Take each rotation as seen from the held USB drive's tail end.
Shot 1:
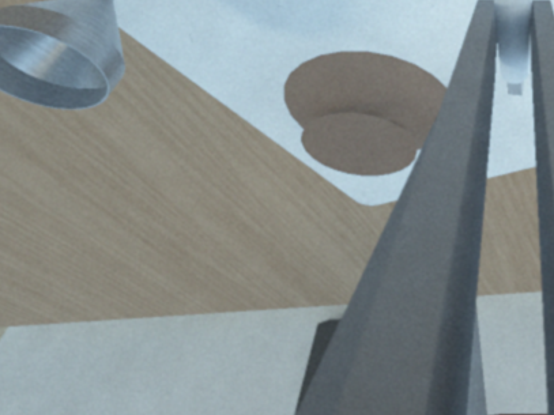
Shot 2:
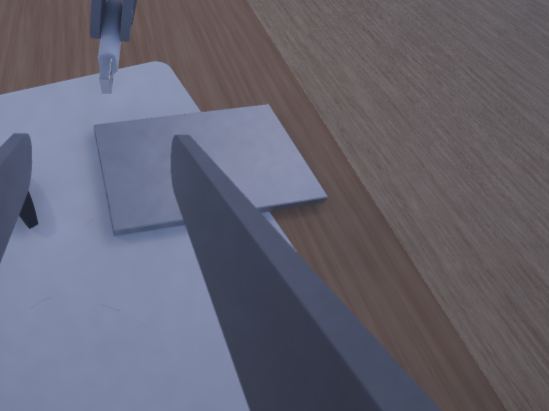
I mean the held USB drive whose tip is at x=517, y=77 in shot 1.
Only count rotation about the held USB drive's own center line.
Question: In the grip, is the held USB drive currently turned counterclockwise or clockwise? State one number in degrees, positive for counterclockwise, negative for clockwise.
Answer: -5.9
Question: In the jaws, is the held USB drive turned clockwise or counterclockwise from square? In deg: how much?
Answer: 5.9° clockwise
